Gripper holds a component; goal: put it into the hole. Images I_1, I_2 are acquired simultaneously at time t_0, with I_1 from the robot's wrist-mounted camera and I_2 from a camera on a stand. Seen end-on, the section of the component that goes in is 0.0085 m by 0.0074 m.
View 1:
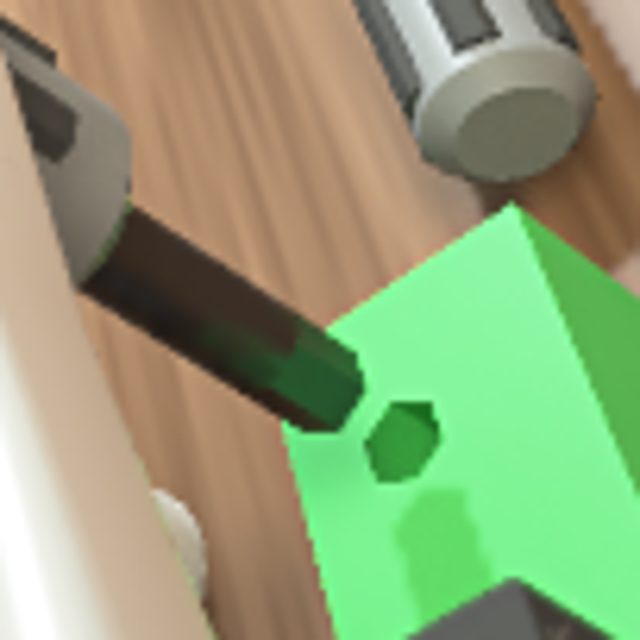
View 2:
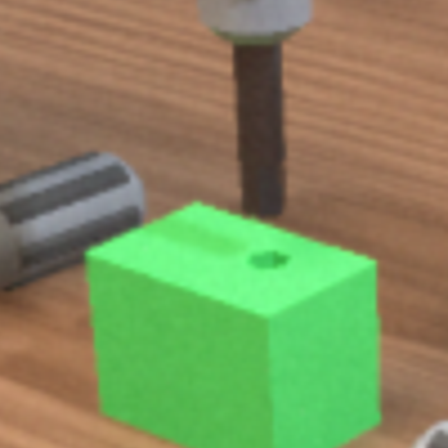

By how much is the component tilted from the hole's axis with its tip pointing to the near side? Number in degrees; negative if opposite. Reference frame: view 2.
0
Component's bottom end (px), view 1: (333, 394)
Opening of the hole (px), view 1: (402, 440)
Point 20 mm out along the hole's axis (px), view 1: (254, 344)
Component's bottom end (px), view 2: (264, 210)
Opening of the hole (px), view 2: (267, 260)
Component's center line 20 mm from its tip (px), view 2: (259, 104)
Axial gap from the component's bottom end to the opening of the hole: 10 mm
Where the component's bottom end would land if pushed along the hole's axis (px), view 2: (267, 260)
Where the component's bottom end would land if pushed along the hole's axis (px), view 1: (403, 440)
